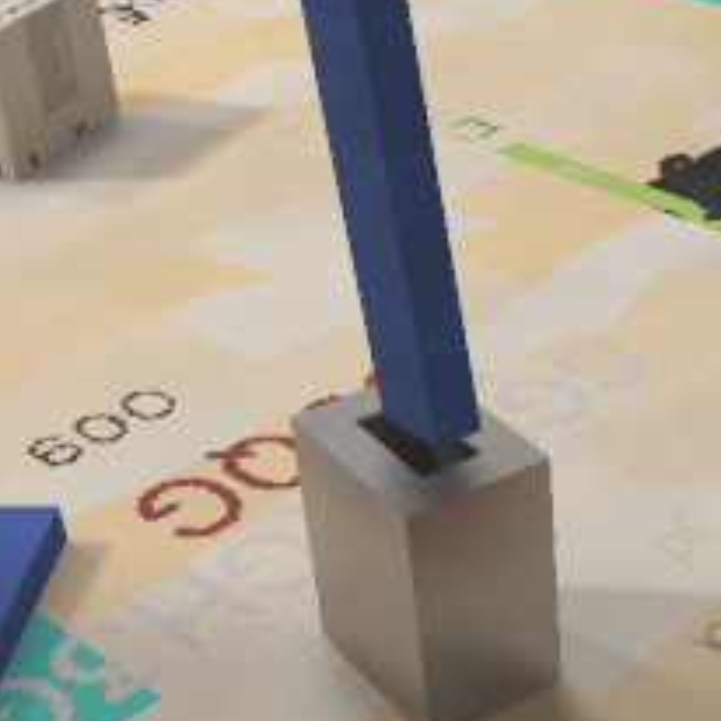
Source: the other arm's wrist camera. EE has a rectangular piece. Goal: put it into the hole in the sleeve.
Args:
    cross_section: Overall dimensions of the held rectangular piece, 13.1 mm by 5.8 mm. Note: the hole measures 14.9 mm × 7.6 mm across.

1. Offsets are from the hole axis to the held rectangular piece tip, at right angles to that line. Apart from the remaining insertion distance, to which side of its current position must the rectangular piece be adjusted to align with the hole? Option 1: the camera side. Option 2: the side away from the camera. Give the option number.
2
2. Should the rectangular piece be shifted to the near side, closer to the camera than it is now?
No
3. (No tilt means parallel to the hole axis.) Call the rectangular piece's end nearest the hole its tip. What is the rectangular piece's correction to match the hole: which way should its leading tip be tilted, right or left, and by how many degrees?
Left, 4 degrees
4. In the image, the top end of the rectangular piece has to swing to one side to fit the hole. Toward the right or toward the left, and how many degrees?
Toward the right, 4°
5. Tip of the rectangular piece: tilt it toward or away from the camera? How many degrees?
Away, 9°
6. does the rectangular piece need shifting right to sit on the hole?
no
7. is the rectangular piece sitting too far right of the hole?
yes
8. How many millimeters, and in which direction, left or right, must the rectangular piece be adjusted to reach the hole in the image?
1.8 mm, left
